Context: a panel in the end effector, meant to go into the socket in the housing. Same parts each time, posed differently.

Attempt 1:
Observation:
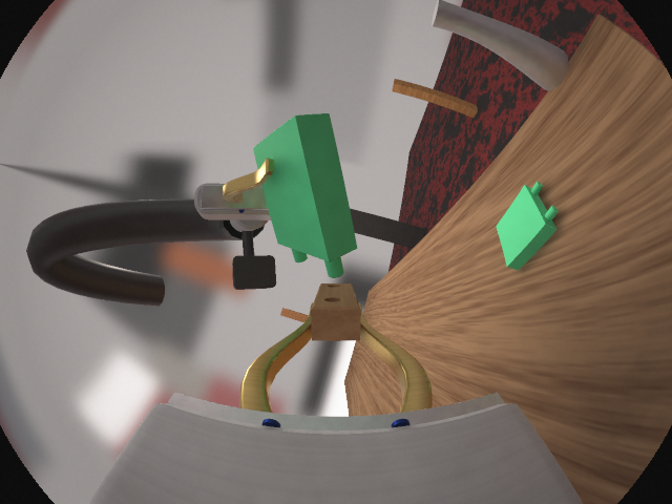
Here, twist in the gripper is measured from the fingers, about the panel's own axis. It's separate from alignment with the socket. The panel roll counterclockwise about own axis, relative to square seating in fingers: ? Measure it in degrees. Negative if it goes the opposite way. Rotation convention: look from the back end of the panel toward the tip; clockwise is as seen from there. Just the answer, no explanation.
8
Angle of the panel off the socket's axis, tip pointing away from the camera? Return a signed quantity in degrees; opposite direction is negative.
18
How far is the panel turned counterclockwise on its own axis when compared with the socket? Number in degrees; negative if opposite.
35
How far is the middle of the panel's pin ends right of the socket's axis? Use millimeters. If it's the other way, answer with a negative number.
-9.4
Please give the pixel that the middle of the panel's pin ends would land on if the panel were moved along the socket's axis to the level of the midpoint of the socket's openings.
(317, 292)
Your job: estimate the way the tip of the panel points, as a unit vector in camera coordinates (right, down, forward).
[0.21, 0.92, 0.34]

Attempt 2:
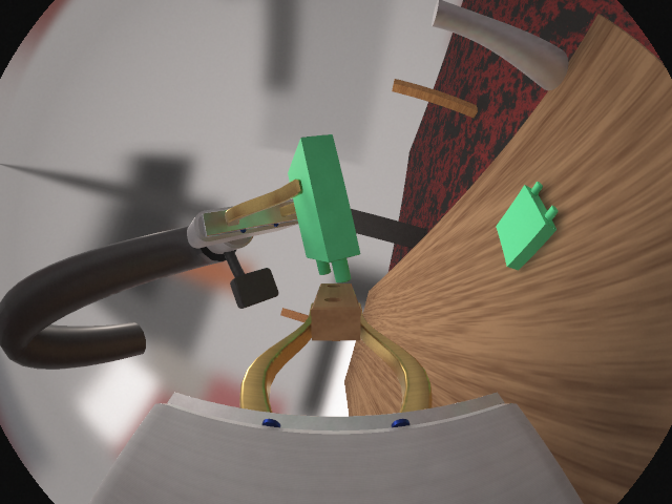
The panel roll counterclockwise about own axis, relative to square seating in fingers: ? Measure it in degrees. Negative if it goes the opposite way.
-27
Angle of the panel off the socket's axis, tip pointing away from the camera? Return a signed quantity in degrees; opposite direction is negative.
3
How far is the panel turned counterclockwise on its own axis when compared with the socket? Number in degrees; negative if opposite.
18
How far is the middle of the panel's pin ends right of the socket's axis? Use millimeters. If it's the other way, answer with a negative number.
0.1
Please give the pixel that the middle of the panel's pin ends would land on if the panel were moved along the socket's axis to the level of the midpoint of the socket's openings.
(333, 289)
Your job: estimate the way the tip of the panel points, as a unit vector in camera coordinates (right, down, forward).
[0.22, 0.97, 0.08]

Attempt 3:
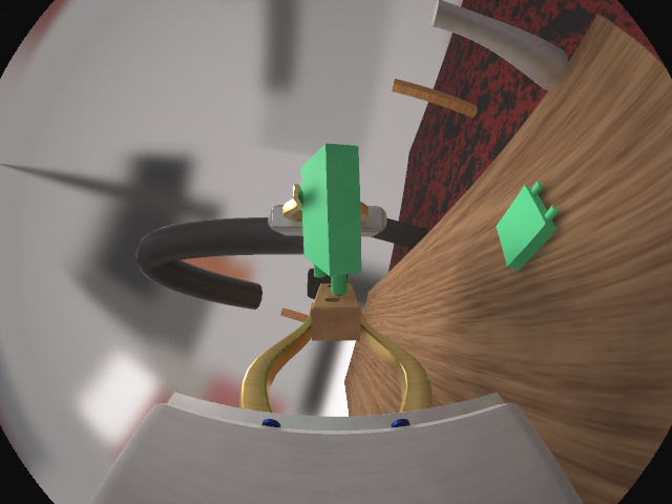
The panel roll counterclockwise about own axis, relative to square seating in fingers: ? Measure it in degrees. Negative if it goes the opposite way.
20
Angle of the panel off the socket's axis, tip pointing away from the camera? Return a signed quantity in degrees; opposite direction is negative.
7
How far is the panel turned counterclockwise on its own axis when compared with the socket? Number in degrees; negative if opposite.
19
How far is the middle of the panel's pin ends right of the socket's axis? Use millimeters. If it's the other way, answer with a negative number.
-2.8
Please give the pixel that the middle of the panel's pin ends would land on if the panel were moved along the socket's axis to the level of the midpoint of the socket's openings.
(328, 288)
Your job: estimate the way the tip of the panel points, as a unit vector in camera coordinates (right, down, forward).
[0.03, 0.99, 0.17]

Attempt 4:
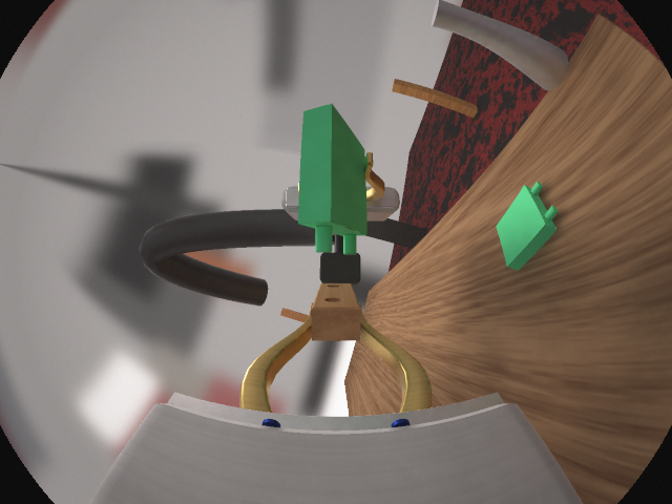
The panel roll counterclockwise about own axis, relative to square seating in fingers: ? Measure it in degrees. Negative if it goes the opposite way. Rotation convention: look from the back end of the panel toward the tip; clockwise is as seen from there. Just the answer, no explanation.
-23
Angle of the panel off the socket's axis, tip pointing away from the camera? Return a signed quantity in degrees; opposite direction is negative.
-5
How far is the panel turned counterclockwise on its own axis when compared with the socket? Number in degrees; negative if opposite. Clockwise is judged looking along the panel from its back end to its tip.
-23
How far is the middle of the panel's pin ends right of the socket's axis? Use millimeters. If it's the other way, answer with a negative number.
3.1
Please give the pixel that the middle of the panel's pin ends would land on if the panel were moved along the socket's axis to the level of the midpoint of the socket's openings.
(338, 292)
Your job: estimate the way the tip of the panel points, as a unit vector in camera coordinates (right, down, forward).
[0.00, 1.00, -0.04]

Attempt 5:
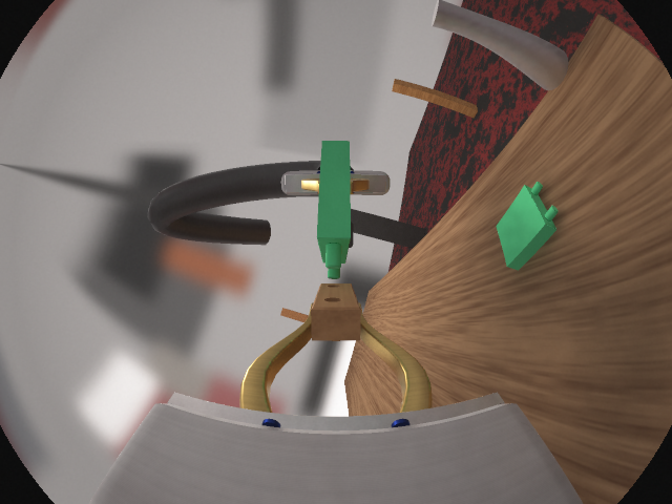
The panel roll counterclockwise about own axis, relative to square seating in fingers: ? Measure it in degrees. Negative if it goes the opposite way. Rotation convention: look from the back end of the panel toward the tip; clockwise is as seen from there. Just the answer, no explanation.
0
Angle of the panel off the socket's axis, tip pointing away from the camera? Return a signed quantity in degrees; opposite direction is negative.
-17
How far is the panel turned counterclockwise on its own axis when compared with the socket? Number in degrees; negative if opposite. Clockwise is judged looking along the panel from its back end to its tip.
0
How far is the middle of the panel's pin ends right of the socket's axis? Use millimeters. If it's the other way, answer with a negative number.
0.2
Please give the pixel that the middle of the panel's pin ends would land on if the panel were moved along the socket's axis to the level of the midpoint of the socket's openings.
(333, 289)
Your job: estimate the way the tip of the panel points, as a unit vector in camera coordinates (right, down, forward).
[-0.02, 0.97, -0.26]

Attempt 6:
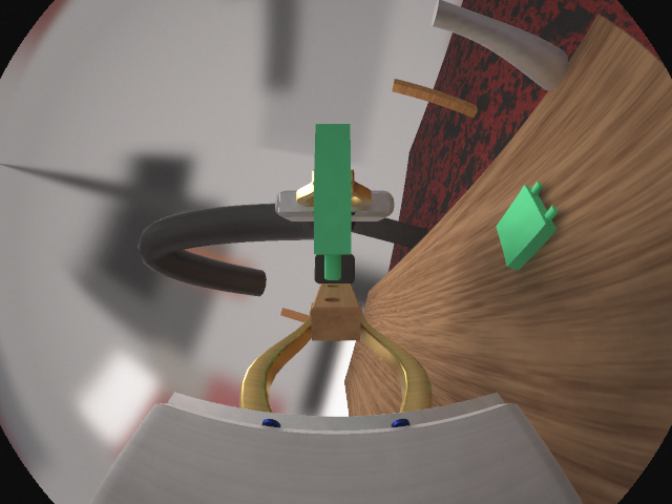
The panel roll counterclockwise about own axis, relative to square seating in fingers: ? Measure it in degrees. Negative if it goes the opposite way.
0
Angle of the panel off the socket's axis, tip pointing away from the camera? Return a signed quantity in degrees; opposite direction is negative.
0
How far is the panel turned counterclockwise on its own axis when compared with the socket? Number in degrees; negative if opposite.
0
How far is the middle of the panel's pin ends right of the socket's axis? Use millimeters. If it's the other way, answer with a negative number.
0.0
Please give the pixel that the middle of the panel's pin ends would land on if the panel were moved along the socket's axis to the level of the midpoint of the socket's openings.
(333, 291)
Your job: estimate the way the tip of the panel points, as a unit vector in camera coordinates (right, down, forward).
[0.00, 1.00, 0.04]
